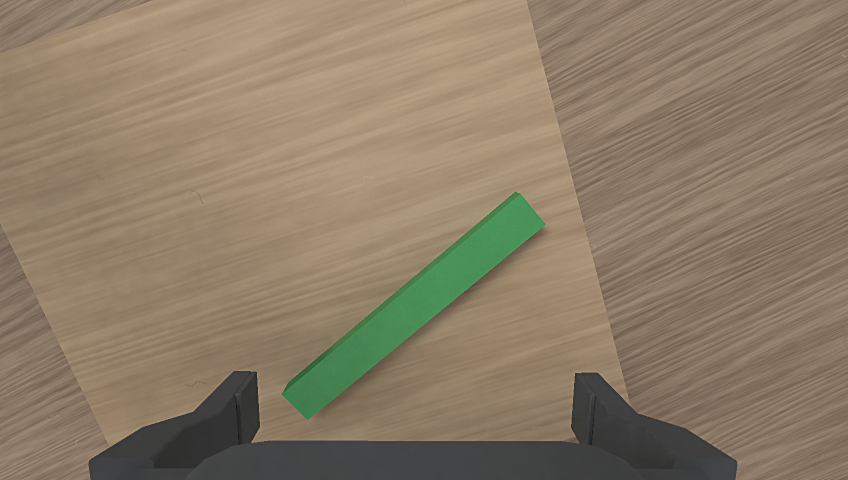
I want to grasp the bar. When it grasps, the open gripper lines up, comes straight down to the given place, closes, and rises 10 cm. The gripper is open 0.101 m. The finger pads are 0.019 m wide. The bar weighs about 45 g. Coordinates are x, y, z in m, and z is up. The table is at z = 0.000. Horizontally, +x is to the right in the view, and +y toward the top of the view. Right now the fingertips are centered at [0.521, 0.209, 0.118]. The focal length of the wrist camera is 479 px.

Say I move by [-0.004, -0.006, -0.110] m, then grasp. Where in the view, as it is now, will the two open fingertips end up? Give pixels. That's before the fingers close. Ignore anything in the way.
[317, 307] and [501, 308]

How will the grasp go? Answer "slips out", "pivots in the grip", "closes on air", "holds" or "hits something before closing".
holds

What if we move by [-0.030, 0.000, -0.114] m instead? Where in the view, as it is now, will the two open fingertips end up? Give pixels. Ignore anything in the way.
[271, 294] and [453, 295]

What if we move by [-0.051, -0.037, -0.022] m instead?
[148, 460] and [414, 460]

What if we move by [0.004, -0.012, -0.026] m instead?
[293, 393] and [560, 394]
